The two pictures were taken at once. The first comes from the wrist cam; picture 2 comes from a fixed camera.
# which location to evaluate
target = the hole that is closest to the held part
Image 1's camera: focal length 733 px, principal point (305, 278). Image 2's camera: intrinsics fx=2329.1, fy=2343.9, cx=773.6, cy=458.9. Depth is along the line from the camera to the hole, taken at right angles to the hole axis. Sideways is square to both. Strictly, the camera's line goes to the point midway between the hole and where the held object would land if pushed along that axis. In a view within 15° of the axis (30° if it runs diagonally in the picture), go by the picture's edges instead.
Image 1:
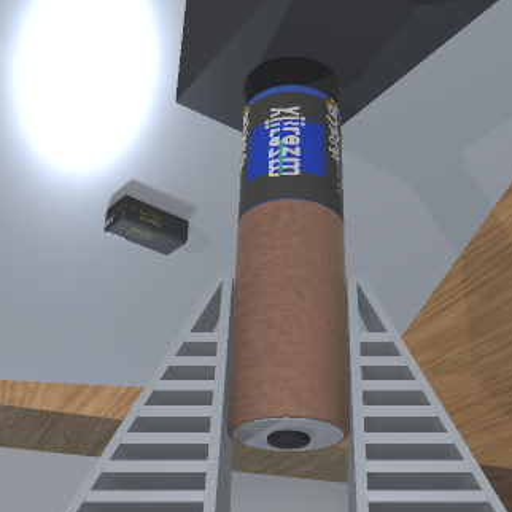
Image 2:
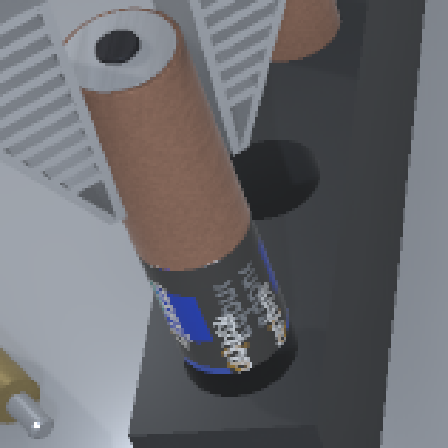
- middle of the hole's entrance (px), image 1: (292, 92)
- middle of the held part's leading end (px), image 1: (292, 118)
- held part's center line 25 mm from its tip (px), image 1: (291, 214)
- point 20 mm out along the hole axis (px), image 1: (291, 166)
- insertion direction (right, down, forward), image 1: [0.00, -0.89, 0.46]
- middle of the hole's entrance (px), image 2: (241, 351)
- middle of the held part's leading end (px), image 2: (234, 331)
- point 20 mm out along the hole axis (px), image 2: (213, 281)
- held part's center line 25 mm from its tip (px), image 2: (196, 239)
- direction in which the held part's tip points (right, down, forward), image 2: [0.08, 0.60, 0.79]
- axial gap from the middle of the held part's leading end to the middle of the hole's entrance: 7 mm
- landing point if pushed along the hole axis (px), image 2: (243, 353)
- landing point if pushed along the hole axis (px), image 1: (292, 94)

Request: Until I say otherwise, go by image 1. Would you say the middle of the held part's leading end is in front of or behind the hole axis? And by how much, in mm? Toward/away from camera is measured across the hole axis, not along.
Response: 1 mm behind

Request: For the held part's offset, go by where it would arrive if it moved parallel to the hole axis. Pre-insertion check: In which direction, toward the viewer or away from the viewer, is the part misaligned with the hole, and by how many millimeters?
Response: Away from the viewer, 1 mm

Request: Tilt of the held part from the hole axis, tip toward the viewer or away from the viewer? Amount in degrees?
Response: 1° away
